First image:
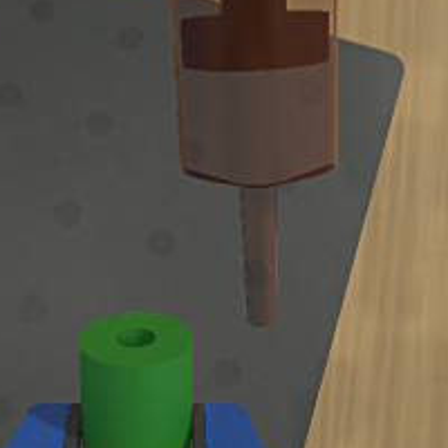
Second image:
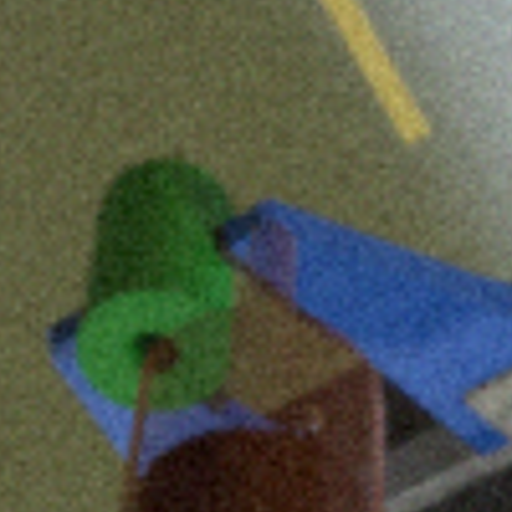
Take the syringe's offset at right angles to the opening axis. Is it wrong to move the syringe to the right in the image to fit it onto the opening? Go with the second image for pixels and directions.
Yes
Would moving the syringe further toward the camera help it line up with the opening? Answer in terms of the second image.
No
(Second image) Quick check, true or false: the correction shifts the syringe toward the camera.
False
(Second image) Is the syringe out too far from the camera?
No
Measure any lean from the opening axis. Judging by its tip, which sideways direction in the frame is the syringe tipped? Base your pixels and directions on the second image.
Right
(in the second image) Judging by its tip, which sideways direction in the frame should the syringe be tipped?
Left
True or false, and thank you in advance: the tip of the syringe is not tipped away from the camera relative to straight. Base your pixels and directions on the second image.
True
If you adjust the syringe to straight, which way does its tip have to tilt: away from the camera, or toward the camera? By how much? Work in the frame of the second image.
Away from the camera, 3 degrees
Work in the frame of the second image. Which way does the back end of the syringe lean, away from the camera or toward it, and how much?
Away from the camera, 3 degrees.
